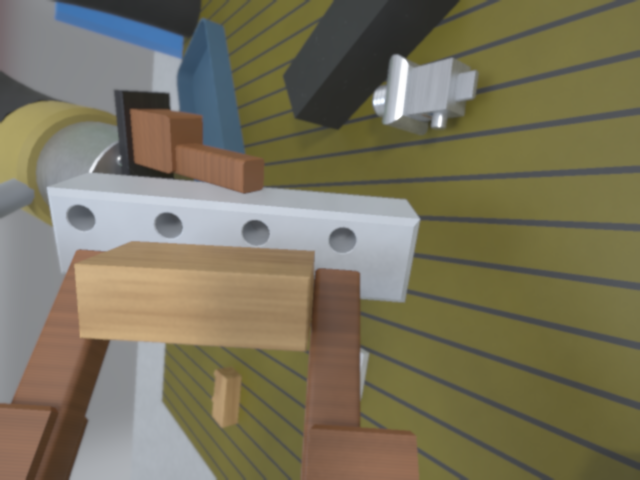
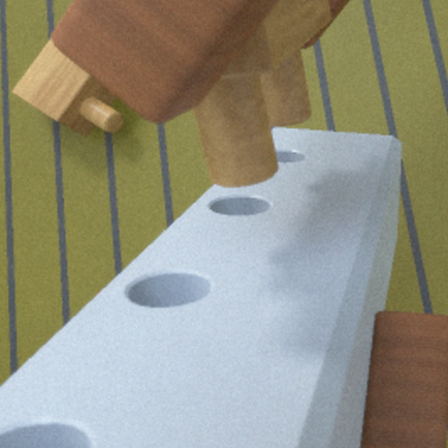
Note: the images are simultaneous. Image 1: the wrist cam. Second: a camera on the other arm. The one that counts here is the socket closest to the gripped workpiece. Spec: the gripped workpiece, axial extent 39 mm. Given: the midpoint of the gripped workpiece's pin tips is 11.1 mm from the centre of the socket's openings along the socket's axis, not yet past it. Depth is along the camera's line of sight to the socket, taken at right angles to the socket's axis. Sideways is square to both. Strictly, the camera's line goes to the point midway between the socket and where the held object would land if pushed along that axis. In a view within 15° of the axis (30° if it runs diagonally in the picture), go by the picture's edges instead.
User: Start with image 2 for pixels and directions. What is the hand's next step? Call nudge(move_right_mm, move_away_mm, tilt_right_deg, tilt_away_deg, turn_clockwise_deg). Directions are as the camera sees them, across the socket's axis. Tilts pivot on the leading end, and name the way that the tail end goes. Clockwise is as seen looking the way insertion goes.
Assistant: nudge(-1.0, 19.8, 10, -1, 2)
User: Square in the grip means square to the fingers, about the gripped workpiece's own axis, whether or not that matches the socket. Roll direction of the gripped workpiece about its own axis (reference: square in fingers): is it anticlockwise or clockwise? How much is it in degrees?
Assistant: anticlockwise, 2.0°
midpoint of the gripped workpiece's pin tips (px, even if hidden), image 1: x=235, y=262
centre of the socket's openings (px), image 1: x=299, y=237
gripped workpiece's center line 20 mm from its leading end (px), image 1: x=217, y=281
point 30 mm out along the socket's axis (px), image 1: x=291, y=277
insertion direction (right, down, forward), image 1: [0.02, -0.36, 0.93]
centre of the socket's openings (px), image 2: x=264, y=177
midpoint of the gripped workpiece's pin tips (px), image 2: x=269, y=145
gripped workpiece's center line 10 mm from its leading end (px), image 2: x=255, y=76
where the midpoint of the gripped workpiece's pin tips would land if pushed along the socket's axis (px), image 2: x=271, y=216
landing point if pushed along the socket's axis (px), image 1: x=242, y=248
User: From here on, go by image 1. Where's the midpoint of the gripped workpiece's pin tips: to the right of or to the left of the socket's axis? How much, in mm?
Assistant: left, 16.5 mm
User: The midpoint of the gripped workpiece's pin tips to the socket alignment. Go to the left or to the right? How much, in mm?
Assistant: right, 16.5 mm
